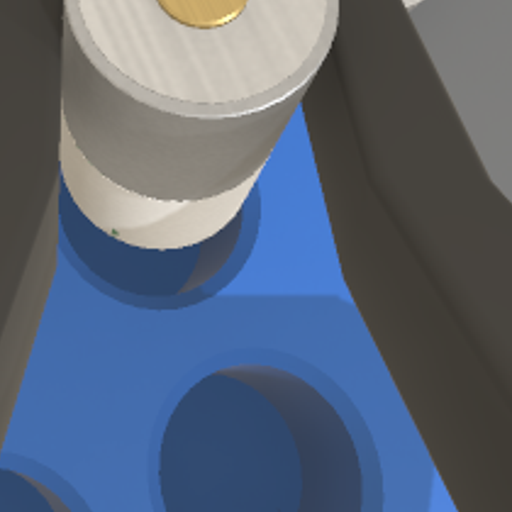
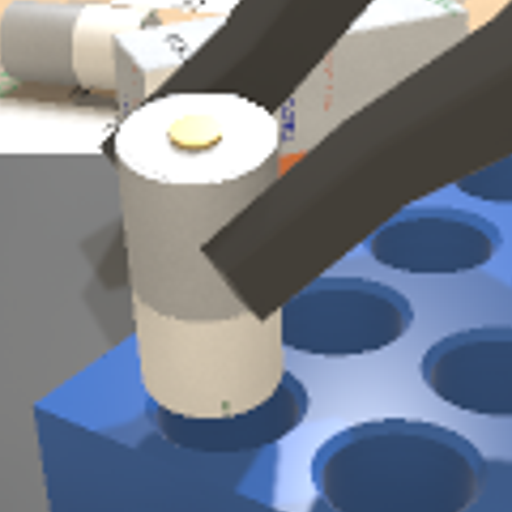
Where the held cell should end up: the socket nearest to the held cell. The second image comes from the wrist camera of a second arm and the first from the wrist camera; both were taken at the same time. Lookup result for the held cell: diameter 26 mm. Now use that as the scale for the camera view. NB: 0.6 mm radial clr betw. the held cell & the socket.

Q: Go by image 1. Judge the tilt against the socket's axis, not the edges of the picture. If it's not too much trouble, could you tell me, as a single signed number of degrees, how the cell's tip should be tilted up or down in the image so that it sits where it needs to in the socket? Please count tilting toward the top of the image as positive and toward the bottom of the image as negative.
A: +5°
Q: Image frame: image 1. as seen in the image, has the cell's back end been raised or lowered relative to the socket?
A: it's been raised.
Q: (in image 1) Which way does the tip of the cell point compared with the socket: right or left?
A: Right
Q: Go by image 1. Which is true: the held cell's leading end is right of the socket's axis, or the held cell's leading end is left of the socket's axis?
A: Left
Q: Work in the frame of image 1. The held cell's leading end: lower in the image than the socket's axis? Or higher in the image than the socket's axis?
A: Higher
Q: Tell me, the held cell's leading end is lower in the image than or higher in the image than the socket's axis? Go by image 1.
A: Higher
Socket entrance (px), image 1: (153, 195)
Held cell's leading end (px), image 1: (155, 153)
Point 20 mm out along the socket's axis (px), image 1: (187, 163)
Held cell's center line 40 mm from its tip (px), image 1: (188, 30)
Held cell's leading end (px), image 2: (212, 370)
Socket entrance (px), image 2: (226, 403)
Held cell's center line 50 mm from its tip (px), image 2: (196, 135)
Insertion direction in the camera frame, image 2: [0.05, 0.78, 0.62]
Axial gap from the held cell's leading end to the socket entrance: 9.8 mm
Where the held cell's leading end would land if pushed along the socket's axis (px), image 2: (215, 413)
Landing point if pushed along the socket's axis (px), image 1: (140, 169)
